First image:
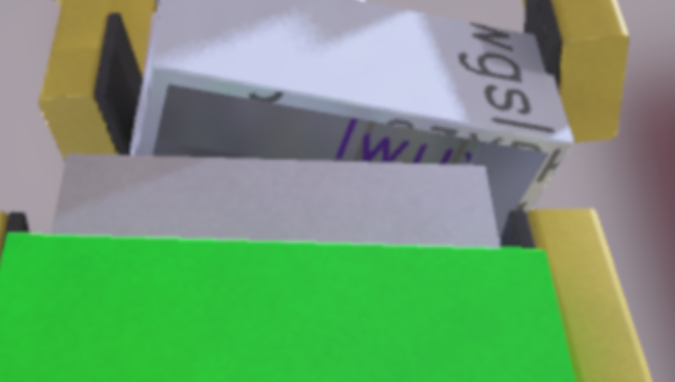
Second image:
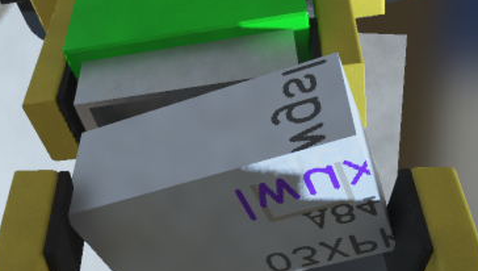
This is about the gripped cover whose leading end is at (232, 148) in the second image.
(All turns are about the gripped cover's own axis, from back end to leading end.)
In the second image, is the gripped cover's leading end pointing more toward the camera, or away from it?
away
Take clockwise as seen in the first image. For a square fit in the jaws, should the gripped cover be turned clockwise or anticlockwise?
anticlockwise
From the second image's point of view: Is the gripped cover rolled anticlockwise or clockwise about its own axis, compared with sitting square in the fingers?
anticlockwise
